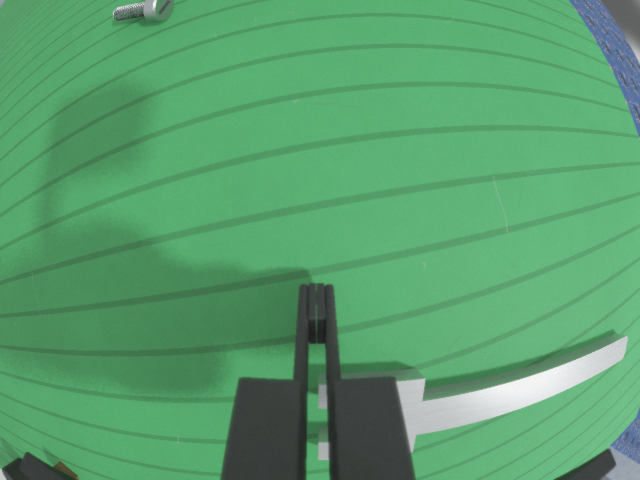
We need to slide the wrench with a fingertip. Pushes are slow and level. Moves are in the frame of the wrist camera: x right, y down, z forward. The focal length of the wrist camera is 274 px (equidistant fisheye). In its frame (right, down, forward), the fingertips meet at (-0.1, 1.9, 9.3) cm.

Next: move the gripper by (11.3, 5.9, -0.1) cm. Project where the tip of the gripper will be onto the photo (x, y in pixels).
(539, 393)

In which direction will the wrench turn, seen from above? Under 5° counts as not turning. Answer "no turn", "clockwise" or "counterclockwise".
no turn
